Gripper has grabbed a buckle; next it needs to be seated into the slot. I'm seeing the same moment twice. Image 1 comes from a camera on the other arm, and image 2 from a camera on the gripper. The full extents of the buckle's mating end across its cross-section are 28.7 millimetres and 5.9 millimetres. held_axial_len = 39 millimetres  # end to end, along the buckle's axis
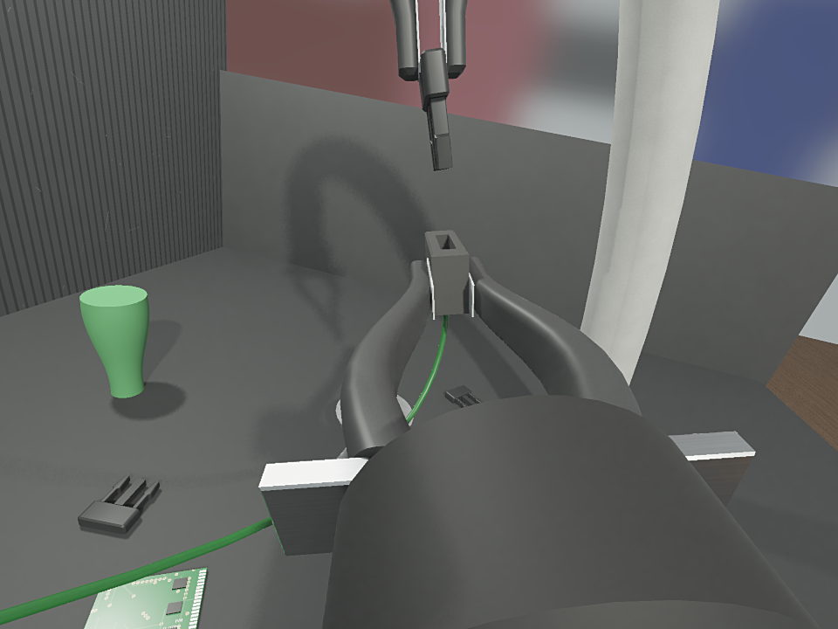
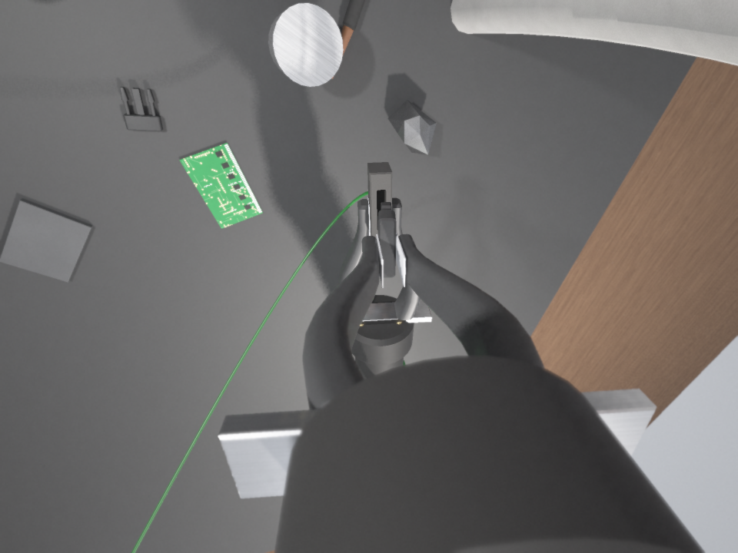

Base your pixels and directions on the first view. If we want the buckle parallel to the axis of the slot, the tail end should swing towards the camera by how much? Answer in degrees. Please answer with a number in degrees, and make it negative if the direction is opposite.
3.7
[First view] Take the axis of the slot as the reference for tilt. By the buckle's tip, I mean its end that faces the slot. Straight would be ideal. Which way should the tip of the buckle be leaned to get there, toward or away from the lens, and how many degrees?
Away from the lens, 3.7°
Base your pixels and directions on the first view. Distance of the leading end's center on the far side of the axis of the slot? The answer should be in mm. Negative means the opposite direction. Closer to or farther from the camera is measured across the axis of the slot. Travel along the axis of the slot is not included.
3.9
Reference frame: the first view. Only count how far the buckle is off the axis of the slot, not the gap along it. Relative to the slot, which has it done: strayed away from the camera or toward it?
away
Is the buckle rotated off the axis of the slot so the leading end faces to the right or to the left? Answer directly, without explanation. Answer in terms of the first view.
right
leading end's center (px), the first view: (442, 169)
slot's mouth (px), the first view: (445, 241)
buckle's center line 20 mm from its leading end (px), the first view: (436, 116)
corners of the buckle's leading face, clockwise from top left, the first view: (433, 171), (438, 169), (453, 167), (446, 169)
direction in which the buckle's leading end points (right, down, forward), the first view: [0.14, 0.94, 0.32]
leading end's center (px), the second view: (386, 223)
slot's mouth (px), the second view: (381, 210)
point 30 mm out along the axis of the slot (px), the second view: (385, 229)
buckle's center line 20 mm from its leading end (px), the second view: (386, 235)
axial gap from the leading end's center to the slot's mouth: 29.3 mm
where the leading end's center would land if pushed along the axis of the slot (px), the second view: (381, 205)
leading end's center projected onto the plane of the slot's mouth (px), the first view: (444, 239)
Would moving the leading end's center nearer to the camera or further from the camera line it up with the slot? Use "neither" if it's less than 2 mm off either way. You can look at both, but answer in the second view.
further
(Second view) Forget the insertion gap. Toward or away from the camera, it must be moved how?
Away from the camera
